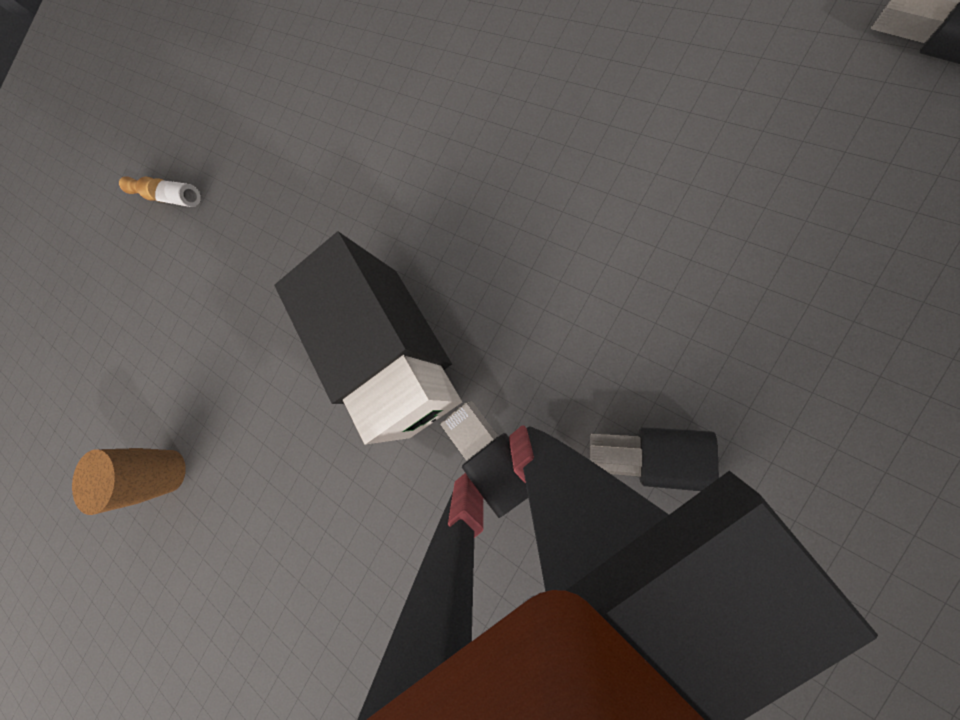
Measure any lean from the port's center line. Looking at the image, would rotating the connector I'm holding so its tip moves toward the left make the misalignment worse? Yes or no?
Yes
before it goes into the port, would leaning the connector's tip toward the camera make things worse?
yes
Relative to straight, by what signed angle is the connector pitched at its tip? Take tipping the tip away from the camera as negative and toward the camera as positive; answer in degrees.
+3°
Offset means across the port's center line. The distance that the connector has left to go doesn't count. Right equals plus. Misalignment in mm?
11.0 mm
